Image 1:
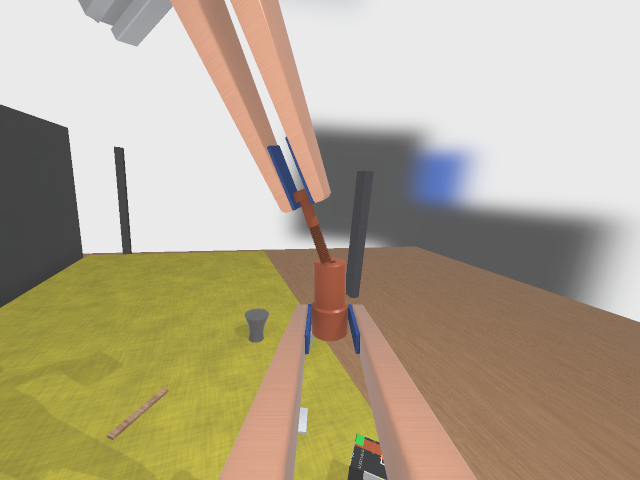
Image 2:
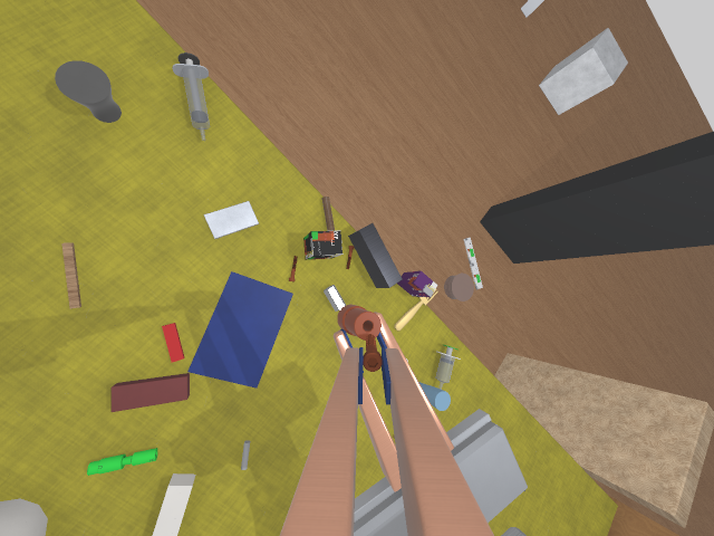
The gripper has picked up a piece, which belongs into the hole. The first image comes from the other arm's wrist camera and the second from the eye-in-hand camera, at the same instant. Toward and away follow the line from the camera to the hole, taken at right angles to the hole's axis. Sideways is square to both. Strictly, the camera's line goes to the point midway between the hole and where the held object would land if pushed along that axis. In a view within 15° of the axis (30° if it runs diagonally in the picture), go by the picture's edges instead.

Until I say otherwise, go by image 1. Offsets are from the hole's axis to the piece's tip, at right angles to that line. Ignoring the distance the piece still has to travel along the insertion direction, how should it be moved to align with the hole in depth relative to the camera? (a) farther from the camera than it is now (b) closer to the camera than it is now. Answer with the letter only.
a
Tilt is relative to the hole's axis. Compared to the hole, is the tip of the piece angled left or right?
Right.
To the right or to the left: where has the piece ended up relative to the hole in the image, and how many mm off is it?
To the left, 2.0 mm
